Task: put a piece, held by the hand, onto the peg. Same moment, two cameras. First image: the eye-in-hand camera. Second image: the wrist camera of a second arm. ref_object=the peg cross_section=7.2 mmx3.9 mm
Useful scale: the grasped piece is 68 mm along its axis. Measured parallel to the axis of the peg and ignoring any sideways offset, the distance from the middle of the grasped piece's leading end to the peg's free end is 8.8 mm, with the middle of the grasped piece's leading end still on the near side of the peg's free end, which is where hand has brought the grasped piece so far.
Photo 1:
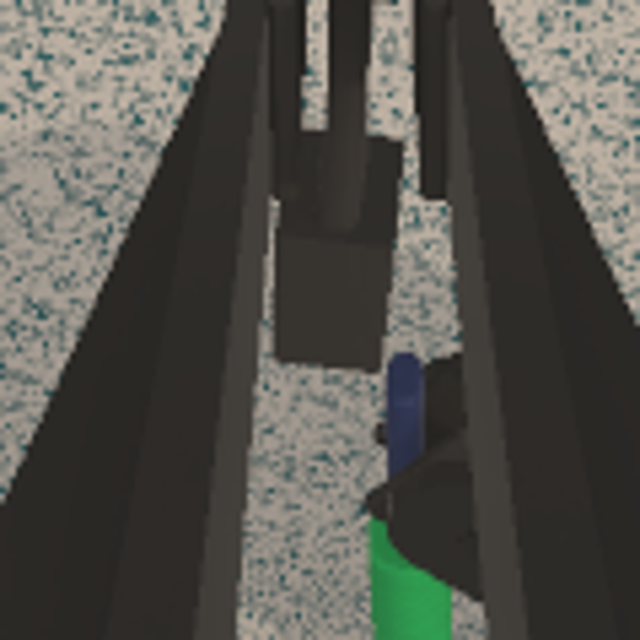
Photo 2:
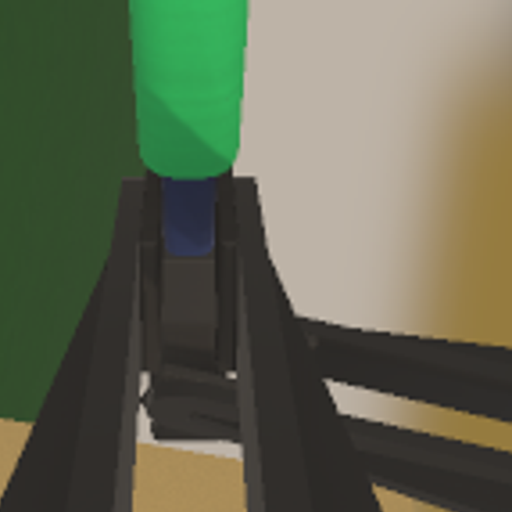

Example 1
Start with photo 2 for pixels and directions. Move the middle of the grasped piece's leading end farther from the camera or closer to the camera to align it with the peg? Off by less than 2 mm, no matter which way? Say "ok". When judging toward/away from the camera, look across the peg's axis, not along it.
closer
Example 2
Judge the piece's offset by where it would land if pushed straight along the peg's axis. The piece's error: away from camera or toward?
Away from the camera.
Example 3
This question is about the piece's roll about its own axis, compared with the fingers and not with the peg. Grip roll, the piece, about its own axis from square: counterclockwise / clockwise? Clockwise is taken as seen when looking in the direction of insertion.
clockwise
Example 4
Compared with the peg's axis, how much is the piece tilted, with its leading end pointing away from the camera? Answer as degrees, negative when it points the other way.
5
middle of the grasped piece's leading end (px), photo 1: (333, 313)
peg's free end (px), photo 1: (403, 376)
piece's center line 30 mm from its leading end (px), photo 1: (347, 99)
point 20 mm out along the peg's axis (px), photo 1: (398, 244)
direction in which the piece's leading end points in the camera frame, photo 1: [-0.04, 0.78, 0.63]
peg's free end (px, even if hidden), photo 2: (189, 244)
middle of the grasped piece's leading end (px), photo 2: (187, 230)
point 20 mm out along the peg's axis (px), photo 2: (189, 303)
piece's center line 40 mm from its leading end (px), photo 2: (188, 352)
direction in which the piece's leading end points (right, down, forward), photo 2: [0.00, -0.54, -0.84]
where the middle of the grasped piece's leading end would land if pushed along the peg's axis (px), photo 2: (187, 202)
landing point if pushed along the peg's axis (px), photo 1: (337, 369)
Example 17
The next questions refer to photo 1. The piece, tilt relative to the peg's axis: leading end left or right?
left
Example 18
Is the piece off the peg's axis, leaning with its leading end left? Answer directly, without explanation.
yes
